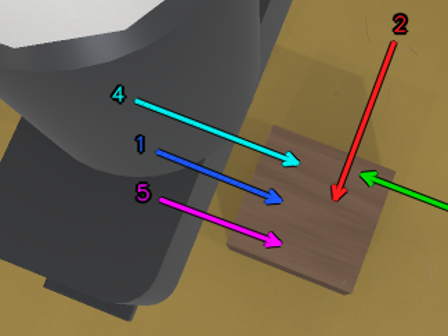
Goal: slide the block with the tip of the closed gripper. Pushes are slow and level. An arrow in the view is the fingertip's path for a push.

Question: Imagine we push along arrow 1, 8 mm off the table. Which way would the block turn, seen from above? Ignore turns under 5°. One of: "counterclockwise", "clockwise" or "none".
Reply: none
